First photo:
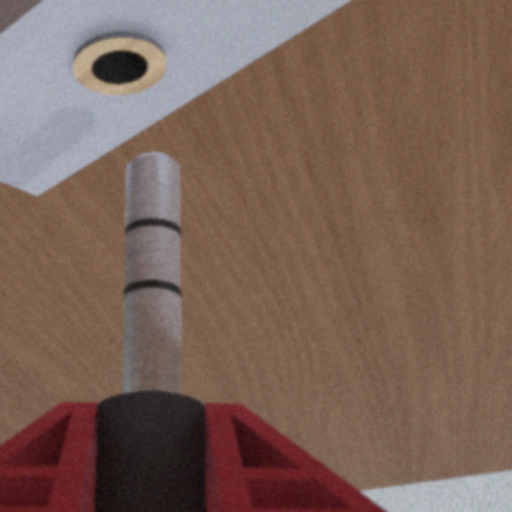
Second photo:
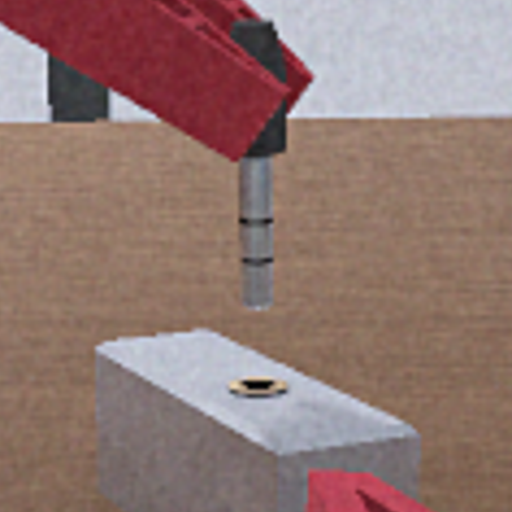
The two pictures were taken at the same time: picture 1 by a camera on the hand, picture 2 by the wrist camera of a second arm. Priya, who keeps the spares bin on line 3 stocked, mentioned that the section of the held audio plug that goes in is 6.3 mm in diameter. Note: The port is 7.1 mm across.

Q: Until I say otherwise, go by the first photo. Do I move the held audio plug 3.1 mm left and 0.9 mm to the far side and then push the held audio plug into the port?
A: Not yet. Swing the held audio plug's back end 4.6 degrees right, pivoting on its leading end. Then make that move, and guide it straight in.
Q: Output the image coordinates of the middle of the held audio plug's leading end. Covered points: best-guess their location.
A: (153, 161)
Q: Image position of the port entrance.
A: (119, 67)
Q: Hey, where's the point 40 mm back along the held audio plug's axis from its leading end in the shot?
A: (150, 502)
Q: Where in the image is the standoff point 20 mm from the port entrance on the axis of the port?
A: (130, 209)
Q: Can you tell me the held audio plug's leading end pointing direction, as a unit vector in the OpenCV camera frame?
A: [0.01, -0.92, 0.40]
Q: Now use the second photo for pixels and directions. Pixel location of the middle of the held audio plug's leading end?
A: (257, 306)
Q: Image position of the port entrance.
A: (257, 384)
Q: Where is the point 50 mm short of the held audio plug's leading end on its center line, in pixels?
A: (253, 42)
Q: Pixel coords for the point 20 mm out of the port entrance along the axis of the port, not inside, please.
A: (256, 280)
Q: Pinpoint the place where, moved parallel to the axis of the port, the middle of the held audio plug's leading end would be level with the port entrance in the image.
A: (258, 380)
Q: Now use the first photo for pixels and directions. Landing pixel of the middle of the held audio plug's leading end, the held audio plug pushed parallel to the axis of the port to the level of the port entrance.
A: (145, 61)
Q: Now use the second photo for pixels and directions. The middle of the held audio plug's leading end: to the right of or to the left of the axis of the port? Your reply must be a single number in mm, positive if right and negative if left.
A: 0.1
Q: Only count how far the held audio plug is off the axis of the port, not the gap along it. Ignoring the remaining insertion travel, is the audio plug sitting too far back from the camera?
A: Yes.
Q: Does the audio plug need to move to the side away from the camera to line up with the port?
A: No
